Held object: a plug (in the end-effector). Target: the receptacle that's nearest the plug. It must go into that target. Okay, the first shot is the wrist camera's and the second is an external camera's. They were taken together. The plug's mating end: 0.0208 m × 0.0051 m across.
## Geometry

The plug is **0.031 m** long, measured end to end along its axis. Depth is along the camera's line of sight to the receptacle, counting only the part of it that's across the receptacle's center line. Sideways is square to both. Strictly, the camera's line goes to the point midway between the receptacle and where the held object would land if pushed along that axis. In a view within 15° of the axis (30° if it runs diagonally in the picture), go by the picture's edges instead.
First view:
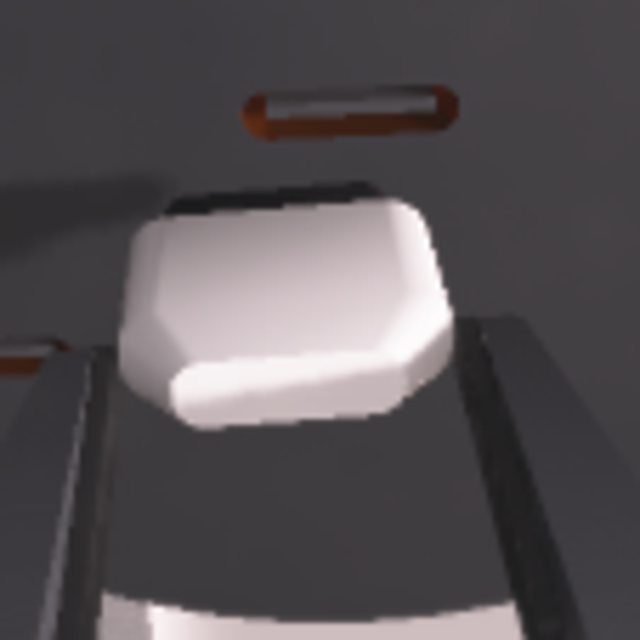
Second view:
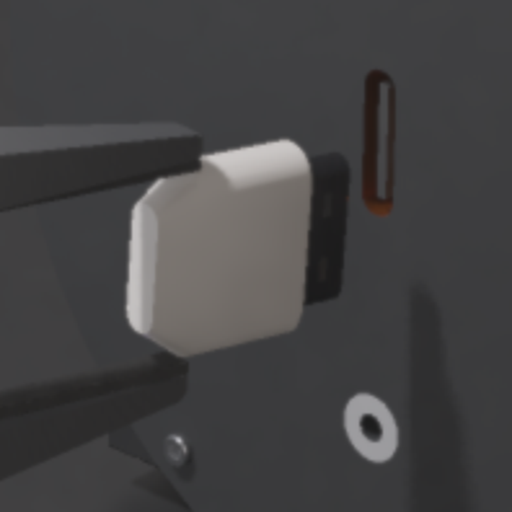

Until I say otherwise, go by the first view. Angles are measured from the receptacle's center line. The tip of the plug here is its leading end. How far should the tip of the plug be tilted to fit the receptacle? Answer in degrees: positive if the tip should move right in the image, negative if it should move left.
+3°
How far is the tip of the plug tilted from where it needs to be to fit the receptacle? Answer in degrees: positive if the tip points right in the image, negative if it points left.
-3°
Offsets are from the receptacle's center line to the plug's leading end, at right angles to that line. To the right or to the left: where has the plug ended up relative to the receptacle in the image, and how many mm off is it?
To the left, 7.3 mm
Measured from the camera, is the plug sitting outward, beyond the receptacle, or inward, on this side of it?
Outward
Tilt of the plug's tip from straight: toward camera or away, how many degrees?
Away, 12°
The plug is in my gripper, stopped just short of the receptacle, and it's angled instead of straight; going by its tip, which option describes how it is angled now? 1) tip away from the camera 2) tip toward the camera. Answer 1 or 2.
1
